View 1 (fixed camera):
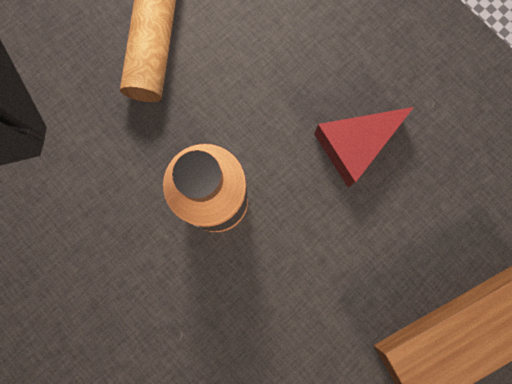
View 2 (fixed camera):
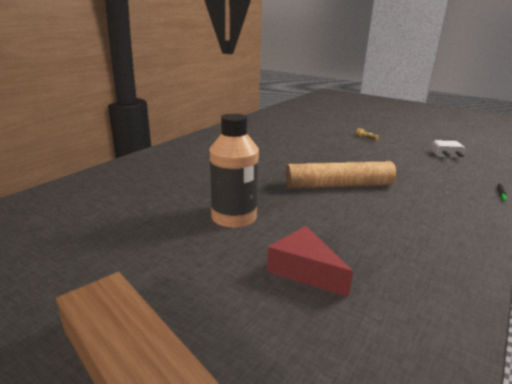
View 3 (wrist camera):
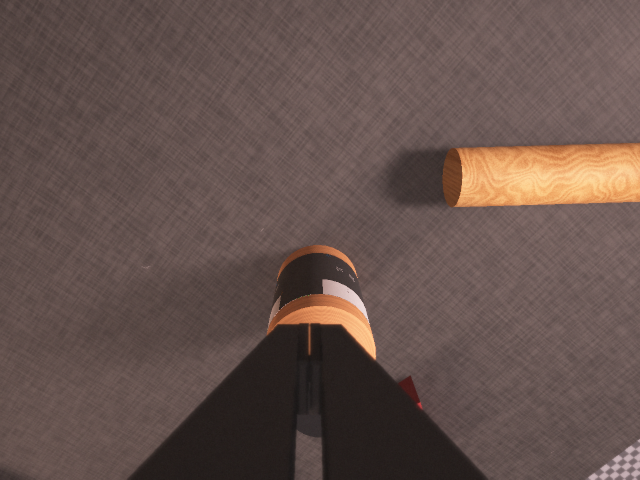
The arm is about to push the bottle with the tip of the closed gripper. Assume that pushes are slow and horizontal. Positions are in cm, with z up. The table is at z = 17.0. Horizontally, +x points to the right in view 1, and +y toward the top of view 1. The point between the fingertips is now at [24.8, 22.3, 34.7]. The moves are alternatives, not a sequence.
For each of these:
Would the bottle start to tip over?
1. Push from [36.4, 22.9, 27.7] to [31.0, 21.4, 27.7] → Yes.
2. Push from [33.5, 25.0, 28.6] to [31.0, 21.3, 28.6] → Yes.
